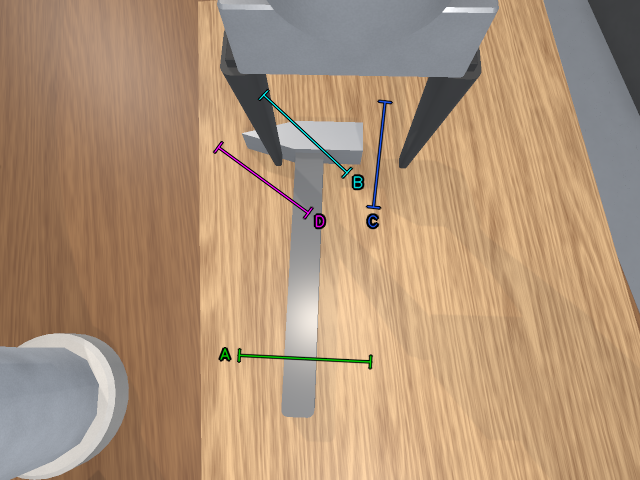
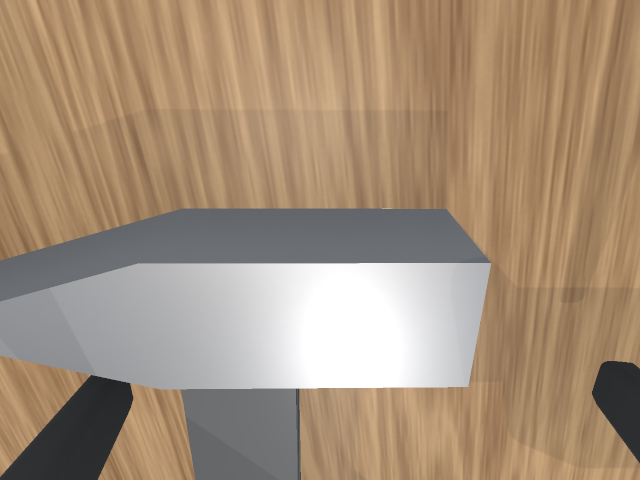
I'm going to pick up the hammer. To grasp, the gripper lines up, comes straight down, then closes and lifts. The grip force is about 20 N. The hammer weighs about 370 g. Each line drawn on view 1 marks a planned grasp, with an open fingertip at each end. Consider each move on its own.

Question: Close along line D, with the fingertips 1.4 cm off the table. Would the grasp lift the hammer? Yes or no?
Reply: No

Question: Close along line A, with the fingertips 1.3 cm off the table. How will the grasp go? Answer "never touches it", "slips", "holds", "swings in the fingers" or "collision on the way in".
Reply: swings in the fingers

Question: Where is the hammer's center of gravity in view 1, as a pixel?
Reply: [313, 157]
